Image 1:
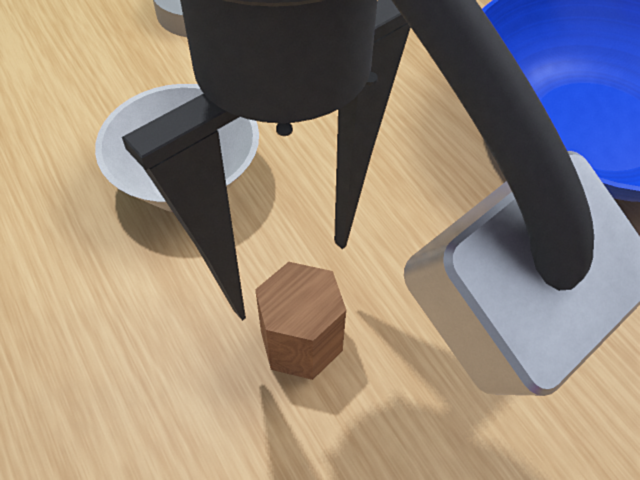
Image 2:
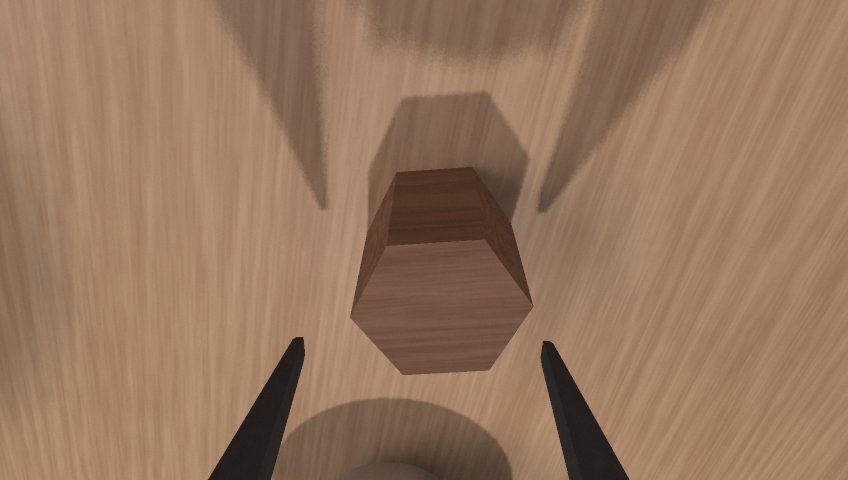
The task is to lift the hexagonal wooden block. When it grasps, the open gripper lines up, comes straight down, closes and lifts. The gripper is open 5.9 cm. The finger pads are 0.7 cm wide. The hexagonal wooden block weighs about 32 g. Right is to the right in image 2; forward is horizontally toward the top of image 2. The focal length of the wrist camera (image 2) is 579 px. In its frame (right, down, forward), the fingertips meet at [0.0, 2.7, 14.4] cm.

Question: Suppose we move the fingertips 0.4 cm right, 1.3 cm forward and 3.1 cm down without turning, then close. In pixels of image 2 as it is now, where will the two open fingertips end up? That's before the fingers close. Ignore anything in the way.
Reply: [334, 240] and [541, 243]

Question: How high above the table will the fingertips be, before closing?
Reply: 1.2 cm

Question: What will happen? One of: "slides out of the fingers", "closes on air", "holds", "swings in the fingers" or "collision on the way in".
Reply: holds
